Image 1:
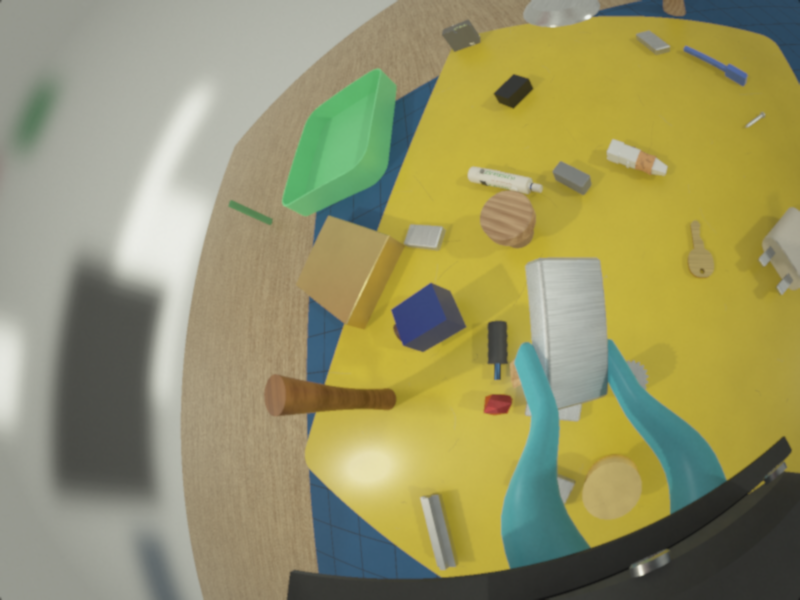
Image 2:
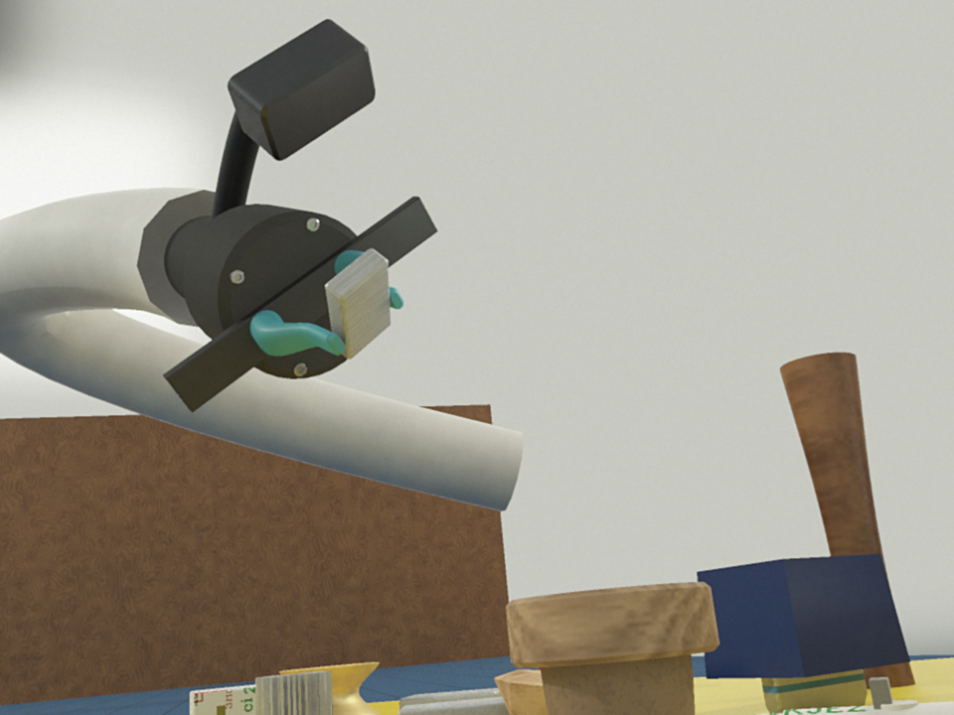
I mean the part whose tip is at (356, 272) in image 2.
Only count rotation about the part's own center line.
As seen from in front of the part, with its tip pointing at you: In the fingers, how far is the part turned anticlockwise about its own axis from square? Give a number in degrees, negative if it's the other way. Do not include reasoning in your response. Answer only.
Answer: 6
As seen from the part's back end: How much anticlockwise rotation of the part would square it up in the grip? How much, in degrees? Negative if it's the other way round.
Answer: 6
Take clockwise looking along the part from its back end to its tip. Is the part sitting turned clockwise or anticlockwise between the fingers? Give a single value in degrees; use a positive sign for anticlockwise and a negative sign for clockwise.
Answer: -6
